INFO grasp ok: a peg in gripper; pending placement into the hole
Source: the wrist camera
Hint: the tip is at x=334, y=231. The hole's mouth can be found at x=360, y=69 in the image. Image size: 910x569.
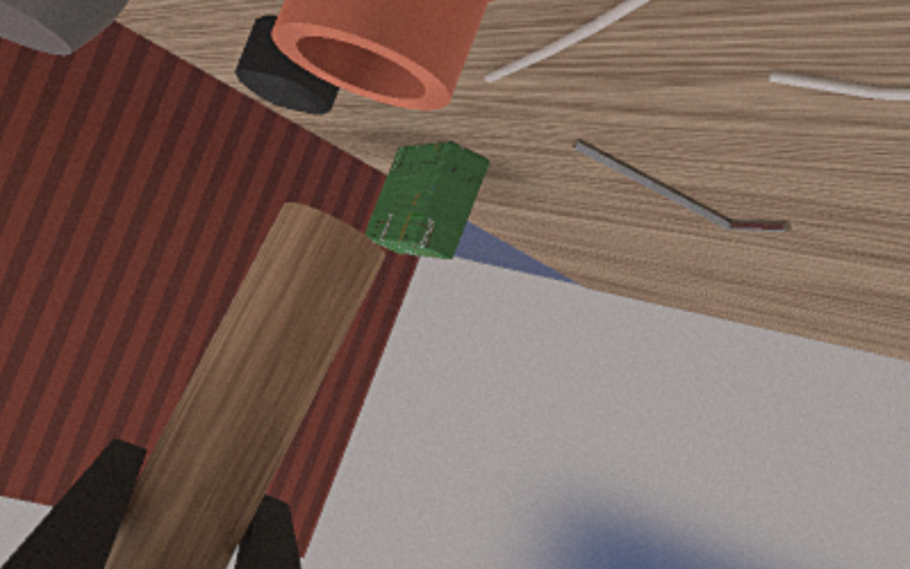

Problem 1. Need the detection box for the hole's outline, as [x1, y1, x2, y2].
[296, 36, 425, 99]
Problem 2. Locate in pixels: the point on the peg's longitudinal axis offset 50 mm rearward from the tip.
x=196, y=495
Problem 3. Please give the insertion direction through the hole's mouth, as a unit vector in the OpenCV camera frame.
[0.37, -0.93, 0.05]
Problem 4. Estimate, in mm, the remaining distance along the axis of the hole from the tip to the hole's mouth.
28 mm
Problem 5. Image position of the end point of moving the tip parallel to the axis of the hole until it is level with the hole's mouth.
x=392, y=82
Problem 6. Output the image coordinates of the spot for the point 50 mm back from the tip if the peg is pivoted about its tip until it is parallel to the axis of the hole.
x=227, y=504
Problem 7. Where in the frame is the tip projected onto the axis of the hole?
x=301, y=218
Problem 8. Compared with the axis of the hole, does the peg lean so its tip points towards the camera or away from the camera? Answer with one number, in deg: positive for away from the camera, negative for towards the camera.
5.8
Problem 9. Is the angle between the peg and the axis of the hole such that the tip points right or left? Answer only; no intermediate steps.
Right
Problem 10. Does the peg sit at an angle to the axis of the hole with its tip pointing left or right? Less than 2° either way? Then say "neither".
Right
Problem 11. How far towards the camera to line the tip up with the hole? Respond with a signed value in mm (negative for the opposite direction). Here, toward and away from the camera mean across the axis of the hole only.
0
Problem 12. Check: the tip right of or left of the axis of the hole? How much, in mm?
Right, 6 mm
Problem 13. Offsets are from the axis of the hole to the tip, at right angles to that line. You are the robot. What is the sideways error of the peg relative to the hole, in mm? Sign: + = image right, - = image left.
+6 mm
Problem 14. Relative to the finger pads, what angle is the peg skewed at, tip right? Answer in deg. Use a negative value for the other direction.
6.4
